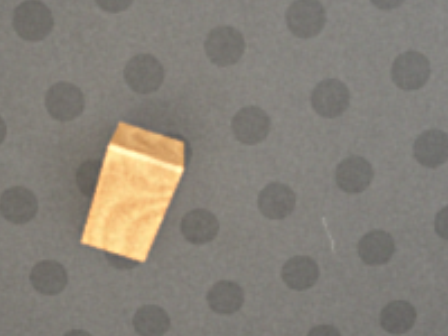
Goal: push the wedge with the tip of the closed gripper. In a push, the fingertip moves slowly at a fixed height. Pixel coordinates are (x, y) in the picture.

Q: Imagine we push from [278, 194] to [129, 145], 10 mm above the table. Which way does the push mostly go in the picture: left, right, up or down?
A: left

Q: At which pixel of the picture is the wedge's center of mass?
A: [135, 184]

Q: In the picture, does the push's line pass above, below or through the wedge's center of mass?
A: Above it

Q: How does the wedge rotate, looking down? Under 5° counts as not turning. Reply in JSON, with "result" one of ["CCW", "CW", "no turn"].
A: {"result": "CCW"}
